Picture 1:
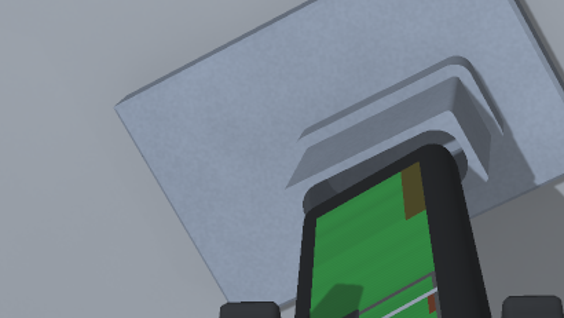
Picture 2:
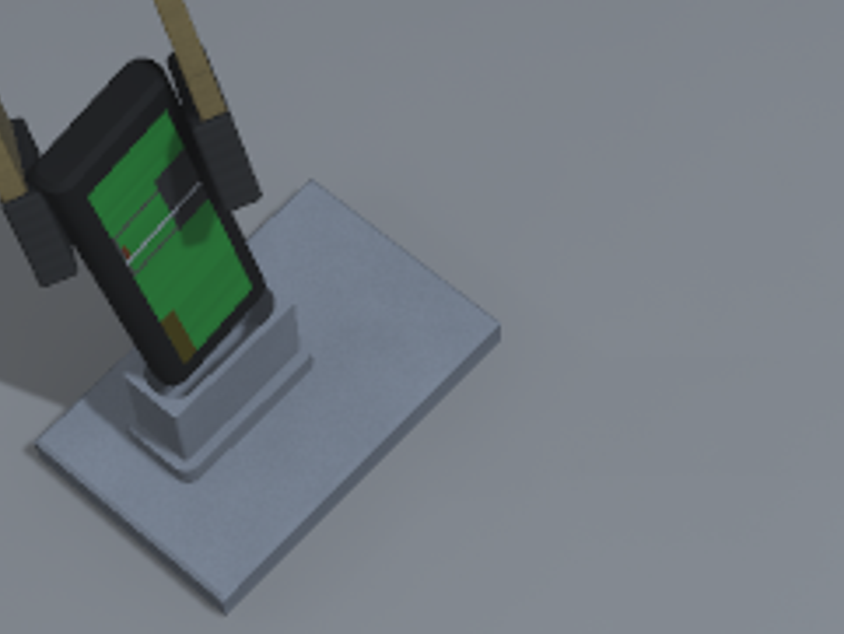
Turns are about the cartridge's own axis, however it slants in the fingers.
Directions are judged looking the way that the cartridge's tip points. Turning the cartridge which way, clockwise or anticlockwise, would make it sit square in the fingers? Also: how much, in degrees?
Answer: 29.7 deg clockwise

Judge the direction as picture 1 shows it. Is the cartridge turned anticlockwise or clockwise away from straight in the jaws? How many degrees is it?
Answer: 29.7 deg anticlockwise

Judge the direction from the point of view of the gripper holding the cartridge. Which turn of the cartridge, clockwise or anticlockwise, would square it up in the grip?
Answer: clockwise

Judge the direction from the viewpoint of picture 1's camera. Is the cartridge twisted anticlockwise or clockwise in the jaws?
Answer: anticlockwise
